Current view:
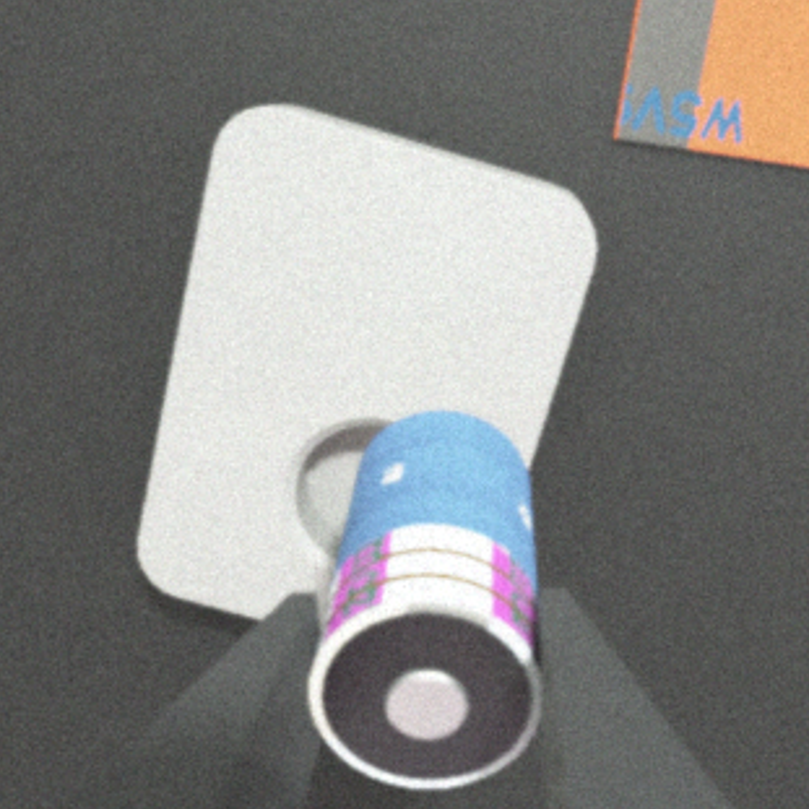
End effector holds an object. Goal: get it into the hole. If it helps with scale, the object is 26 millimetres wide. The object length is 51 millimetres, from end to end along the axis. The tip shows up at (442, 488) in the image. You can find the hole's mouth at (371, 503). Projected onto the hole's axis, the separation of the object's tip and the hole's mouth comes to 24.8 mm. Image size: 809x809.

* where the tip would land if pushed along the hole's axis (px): (452, 439)
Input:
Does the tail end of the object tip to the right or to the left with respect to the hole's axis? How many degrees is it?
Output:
right, 4°
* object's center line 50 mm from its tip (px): (426, 700)
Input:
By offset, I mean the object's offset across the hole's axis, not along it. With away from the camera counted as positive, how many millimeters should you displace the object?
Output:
15.3 mm
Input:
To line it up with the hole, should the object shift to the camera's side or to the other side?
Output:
the other side
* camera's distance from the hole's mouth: 19.6 cm
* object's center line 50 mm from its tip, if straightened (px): (413, 647)
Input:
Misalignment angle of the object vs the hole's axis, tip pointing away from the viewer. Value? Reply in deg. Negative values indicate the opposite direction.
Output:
-7
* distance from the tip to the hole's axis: 18.5 mm
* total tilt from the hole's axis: 8°
